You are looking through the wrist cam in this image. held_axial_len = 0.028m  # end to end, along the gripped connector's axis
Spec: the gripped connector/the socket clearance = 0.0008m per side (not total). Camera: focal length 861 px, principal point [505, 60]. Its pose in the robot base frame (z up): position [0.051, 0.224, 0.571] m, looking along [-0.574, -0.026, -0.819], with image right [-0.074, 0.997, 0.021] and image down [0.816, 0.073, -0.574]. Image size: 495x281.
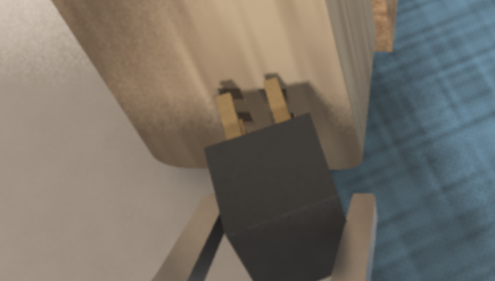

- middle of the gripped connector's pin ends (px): [259, 117]
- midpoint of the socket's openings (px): [261, 119]
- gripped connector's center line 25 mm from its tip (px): [294, 236]
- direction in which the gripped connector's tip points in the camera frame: [-0.39, -0.73, 0.56]
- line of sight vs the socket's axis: 60.1°
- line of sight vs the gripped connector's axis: 53.3°
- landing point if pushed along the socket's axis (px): [262, 97]
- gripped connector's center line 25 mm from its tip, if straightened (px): [233, 250]
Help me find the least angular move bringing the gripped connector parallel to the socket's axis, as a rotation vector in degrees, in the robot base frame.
[0, 3, -23]
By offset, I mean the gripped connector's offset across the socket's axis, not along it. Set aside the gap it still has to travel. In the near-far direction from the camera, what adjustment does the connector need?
Move it farther from the camera.
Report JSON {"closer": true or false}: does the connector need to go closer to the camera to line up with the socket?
{"closer": false}
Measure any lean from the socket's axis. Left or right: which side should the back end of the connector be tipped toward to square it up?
Left
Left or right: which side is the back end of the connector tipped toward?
Right
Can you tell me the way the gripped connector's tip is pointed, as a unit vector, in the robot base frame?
[-0.89, -0.46, -0.05]
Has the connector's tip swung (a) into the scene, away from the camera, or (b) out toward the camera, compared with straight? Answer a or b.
a
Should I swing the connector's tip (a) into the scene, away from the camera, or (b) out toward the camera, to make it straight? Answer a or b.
b
